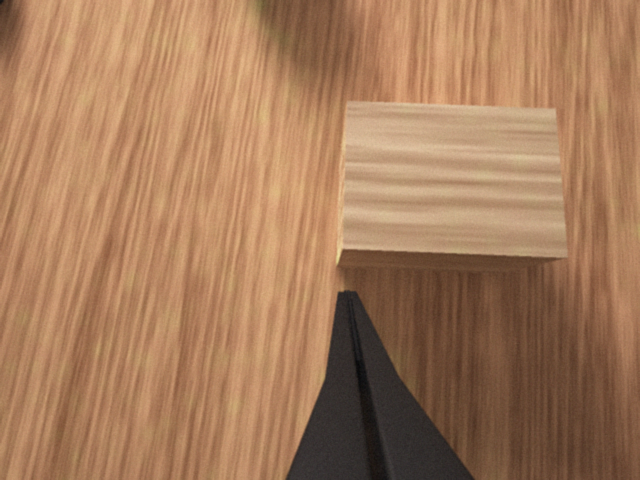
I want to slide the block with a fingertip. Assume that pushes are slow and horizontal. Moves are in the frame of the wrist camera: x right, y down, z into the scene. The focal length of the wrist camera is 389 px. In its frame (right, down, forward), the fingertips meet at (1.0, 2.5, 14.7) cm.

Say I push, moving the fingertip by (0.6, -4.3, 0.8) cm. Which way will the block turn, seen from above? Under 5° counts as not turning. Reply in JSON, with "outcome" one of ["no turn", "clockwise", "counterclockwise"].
{"outcome": "clockwise"}

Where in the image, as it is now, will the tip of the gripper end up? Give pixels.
(360, 194)

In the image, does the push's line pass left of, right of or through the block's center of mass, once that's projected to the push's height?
Left of it

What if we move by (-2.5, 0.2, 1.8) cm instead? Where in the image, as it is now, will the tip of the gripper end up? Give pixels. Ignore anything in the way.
(284, 304)

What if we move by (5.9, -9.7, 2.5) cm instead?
(477, 75)

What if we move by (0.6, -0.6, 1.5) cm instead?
(359, 284)

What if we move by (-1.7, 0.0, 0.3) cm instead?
(301, 304)
